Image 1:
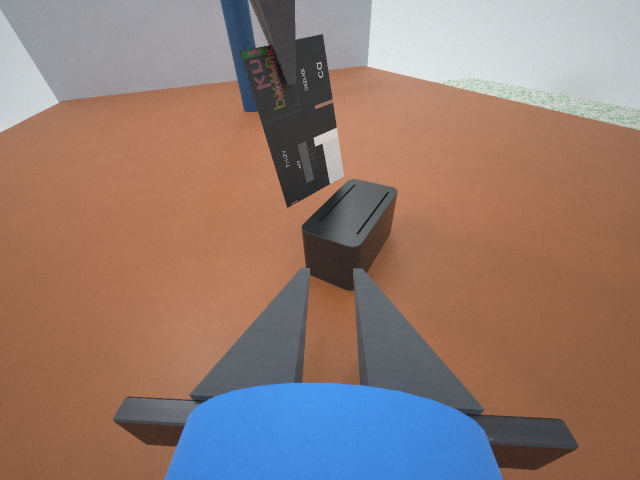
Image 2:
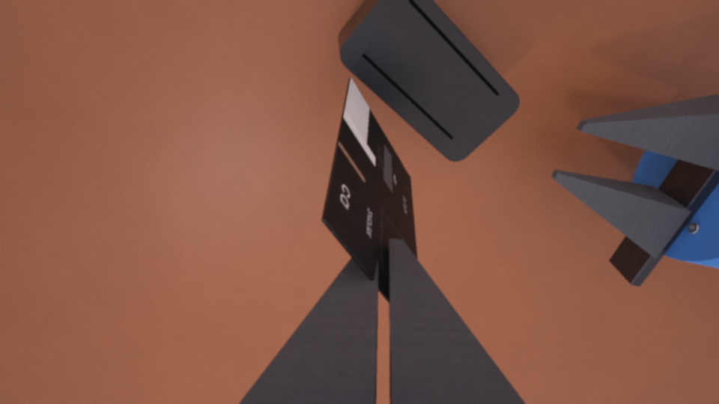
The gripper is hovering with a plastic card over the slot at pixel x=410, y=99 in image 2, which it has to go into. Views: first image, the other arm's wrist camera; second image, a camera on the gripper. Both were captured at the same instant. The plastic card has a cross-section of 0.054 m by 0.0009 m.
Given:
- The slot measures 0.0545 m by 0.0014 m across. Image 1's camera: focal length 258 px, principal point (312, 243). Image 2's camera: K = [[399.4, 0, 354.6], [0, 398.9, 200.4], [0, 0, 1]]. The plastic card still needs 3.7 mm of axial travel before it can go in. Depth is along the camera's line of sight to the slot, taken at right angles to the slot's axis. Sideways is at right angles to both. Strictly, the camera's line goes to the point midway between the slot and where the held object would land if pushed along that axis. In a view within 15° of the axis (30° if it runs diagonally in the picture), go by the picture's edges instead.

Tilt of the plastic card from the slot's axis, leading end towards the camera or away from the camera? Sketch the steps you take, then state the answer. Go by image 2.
Leading end at (382, 131)
50 mm back along its center line: (381, 204)
If it were straight, that would be at (400, 186)
The difference has a component of 9.0 px away from the camera
At about 2.66 px/mm, that's 9.0 / 2.66 = 3.4 mm
Its rear end leans asin(3.4 / 50) = 4° that way, so its leading end points towards the camera
Answer: towards

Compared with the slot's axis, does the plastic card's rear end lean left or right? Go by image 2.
left

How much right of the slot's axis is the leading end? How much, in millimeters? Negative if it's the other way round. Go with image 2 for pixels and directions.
-16.3

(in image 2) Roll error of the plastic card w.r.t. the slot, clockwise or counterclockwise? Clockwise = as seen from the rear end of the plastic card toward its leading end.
clockwise

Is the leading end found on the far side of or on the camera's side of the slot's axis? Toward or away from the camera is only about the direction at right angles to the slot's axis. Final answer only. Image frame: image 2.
far side

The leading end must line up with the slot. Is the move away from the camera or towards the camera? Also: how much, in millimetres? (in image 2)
6.0 mm towards

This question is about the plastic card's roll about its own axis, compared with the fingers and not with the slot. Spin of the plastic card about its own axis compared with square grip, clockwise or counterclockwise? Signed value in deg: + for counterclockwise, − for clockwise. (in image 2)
28
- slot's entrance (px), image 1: (338, 201)
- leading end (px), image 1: (317, 191)
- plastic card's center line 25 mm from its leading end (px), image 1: (309, 156)
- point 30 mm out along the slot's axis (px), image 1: (339, 159)
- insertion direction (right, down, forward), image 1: [0.06, 0.76, 0.65]
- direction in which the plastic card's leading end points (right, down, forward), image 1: [0.21, 0.80, 0.57]
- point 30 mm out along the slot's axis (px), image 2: (425, 123)
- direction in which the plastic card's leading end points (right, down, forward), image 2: [0.06, -0.62, 0.79]
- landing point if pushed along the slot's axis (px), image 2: (381, 128)
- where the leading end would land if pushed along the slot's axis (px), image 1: (317, 195)
